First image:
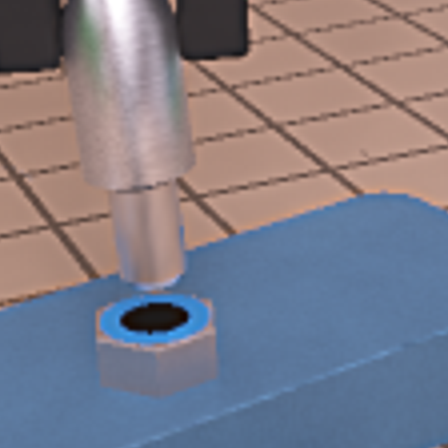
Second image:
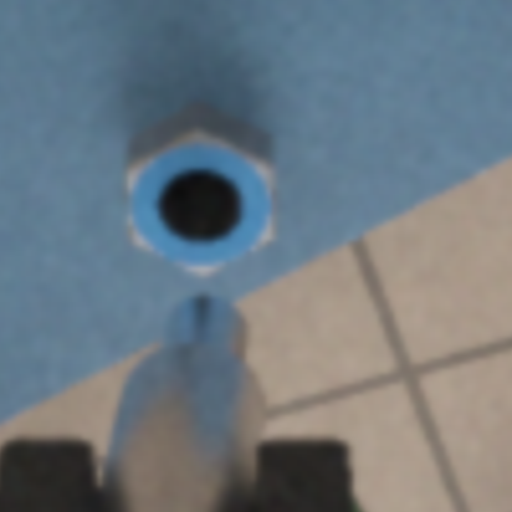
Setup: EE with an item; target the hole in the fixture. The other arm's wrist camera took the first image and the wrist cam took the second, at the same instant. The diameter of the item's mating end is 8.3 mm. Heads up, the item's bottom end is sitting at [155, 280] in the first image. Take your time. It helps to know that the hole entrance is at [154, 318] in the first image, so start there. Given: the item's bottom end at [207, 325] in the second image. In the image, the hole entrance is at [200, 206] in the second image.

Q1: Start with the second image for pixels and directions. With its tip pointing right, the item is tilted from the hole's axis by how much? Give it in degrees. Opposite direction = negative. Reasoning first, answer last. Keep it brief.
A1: Tip at [207, 325]
20 mm back along its center line: [187, 443]
If it were straight, that would be at [201, 452]
The difference has a component of 14.7 px left
At about 11.32 px/mm, that's 14.7 / 11.32 = 1.3 mm
Its rear end leans asin(1.3 / 20) = 4° that way, so its tip points right
Answer: 4

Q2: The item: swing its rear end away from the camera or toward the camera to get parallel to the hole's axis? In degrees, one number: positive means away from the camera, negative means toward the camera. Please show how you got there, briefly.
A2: If it were straight, the item would be seen about 34° from end-on
It's seen about 32° from end-on
Its rear end leans 34 - 32 = 2° toward the camera, so its tip points away from the camera
Answer: 2

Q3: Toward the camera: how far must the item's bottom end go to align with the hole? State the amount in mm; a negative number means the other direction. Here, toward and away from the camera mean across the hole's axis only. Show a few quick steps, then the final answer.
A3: The second image: tip at [207, 325], hole at [200, 206]
The first image: tip at [155, 280], hole at [154, 318]
Let g be the gap along the axis, d the offset away from the second image's camera, and s the offset to the right in the second image
s ≈ 1.4 mm
In the second image it looks 11.7 mm out along the axis: 0.5 g + 0.86 d - 0.01 s = 11.7
In the first image it looks 4.5 mm out along the axis: 0.9 g - 0.44 d - 0.05 s = 4.5
Solving: g = 9.1 mm, d = 8.3 mm
Answer: 8.3
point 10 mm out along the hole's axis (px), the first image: [148, 245]
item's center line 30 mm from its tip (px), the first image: [119, 34]
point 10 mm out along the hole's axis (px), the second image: [197, 258]
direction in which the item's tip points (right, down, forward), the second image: [0.06, -0.42, 0.91]
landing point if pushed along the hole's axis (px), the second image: [210, 275]
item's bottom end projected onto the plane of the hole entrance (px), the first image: [160, 348]
